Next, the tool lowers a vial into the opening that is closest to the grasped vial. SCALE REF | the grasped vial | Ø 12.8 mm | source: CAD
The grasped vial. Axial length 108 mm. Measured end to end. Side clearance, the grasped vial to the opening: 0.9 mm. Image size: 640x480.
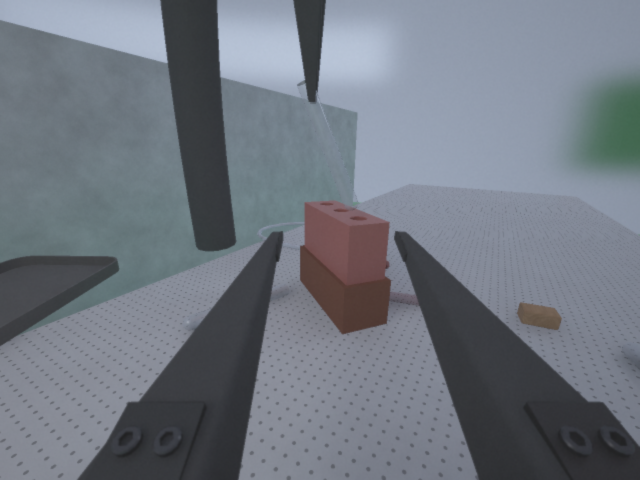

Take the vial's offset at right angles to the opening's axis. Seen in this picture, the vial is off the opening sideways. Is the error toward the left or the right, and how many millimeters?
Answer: Toward the left, 4.8 mm

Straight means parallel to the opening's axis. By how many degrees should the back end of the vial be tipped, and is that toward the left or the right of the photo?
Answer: 23°, toward the right.

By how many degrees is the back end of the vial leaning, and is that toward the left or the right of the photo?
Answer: 23°, toward the left.
